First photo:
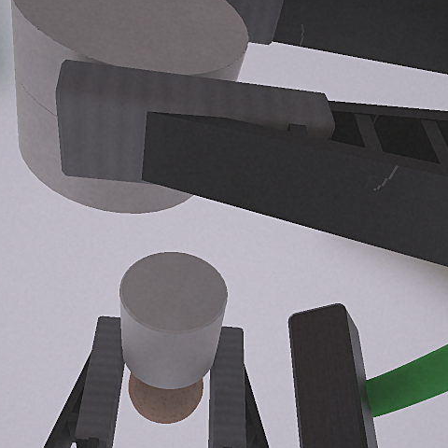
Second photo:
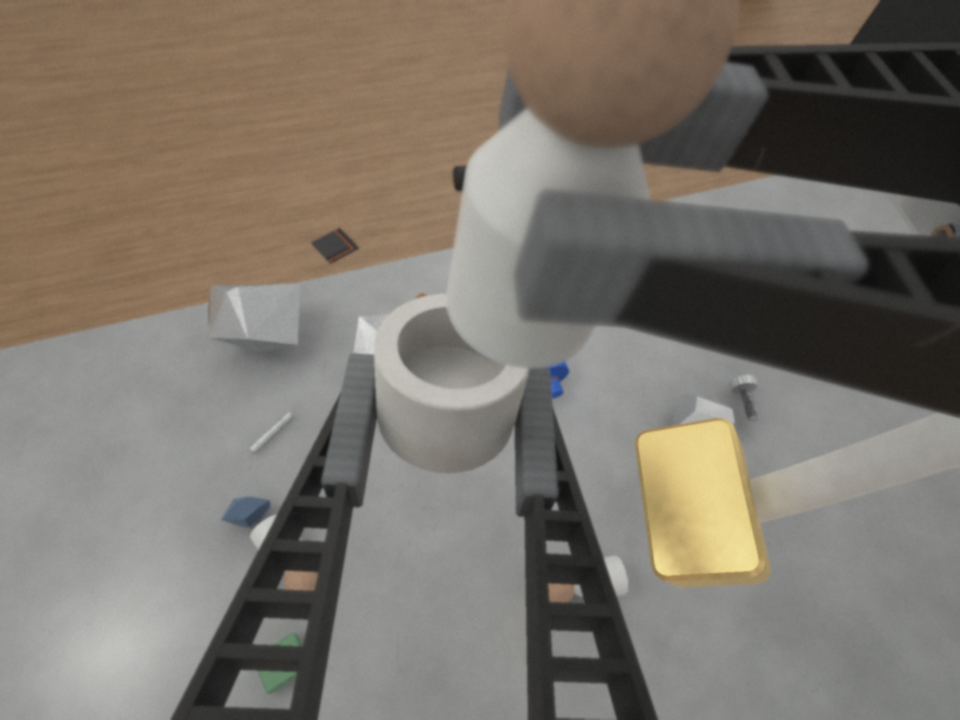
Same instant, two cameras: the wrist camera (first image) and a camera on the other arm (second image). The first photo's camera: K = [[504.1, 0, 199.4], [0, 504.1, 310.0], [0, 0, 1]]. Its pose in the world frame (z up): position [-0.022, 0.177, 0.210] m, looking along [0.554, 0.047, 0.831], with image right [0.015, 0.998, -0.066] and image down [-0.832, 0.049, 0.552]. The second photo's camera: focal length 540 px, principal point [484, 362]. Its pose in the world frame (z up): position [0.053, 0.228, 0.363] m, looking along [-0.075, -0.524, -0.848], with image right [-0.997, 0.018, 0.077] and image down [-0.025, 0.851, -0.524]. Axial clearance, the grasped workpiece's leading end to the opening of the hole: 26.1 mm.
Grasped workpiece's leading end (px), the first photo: [174, 288]
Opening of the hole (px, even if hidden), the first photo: [117, 148]
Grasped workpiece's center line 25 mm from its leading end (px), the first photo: [168, 353]
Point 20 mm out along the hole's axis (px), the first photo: [106, 227]
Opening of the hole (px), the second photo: [454, 345]
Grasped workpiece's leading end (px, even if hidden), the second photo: [520, 307]
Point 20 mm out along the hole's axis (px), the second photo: [462, 269]
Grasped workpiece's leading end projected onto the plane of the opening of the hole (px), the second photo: [497, 408]
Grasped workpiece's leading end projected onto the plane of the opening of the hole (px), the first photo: [204, 197]

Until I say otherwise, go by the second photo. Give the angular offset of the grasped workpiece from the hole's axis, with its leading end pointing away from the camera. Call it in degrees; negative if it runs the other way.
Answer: 8

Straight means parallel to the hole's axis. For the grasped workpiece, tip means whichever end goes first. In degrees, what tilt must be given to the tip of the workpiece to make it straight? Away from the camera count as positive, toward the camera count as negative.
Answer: -8°

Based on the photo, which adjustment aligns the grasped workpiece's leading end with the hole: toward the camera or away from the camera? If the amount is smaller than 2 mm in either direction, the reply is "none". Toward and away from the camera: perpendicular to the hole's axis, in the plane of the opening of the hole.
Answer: Away

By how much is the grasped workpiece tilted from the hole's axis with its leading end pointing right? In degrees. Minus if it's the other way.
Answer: -3

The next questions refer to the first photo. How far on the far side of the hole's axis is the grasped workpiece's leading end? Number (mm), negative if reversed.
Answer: -6.8

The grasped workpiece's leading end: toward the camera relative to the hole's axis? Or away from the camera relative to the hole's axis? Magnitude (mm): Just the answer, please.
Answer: Toward, 6.8 mm

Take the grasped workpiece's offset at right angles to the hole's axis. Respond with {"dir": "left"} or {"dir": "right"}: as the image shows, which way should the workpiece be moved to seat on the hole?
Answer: {"dir": "left"}

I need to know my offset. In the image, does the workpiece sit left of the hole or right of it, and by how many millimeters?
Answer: Right of it, 16.5 mm

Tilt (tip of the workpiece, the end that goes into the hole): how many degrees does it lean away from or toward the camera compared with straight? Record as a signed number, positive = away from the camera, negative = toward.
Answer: 2°
